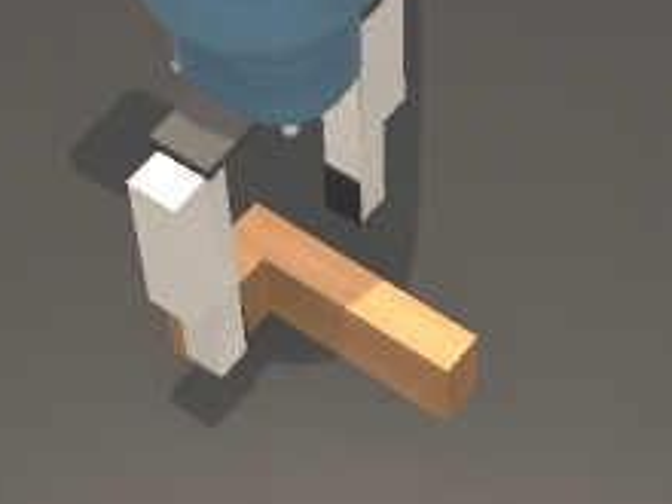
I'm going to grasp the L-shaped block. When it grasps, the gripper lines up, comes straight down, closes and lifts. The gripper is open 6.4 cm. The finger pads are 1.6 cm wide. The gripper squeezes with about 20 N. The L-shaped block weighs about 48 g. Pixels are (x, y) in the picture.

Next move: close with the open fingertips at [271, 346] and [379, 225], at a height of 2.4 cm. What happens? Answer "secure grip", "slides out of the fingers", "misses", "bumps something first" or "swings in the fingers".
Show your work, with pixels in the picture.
Way in: clear.
The fingers overlap it by 1.1 cm from their tips.
Width at the pads: 1.6 cm
Once gripped, the pads press on it head-on.
Weight: about 48 g
Center of mass: [316, 309], 0.6 cm horizontally from the middle of where it's gripped
The pads can hold that.
Answer: secure grip
